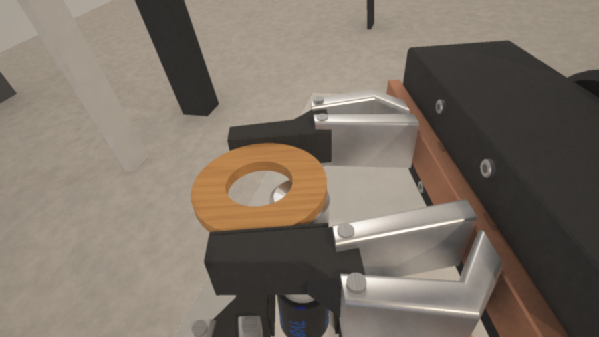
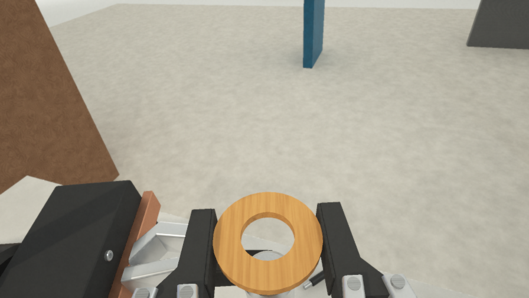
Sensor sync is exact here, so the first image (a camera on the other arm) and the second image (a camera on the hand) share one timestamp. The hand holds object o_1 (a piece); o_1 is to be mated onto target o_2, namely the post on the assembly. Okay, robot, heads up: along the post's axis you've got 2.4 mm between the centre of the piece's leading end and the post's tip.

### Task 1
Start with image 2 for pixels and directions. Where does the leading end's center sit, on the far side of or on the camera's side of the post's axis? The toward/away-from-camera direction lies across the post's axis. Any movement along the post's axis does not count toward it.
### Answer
far side
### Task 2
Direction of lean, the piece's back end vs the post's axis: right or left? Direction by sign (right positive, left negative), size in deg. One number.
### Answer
2
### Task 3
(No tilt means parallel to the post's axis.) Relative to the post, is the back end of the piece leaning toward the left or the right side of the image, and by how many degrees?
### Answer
Toward the right side, 2 degrees
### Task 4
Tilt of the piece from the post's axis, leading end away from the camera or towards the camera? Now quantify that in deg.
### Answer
towards, 1°
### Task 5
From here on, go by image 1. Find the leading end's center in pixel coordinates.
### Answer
(260, 191)
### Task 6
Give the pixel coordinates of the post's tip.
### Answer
(299, 195)
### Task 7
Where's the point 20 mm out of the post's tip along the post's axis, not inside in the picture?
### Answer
(297, 149)
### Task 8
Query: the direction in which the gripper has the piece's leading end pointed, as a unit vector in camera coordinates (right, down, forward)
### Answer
[0.05, 0.78, 0.63]
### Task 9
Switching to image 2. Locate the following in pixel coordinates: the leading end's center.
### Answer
(267, 240)
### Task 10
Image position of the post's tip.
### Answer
(268, 273)
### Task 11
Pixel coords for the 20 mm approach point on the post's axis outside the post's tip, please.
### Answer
(264, 248)
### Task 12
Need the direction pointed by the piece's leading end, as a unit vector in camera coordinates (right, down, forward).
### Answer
[0.03, 0.73, 0.68]
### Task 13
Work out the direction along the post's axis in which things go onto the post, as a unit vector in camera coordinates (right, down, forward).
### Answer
[0.07, 0.71, 0.70]
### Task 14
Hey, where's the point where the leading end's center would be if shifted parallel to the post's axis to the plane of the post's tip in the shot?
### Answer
(268, 242)
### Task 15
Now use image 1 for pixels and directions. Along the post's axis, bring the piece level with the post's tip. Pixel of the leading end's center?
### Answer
(261, 196)
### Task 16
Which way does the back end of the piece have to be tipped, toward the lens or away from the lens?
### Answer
Toward the lens
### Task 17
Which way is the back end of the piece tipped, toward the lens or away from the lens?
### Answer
Away from the lens
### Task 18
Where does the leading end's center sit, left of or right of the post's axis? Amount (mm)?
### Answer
left, 13 mm
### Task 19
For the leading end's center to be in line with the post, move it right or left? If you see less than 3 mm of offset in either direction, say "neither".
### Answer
right
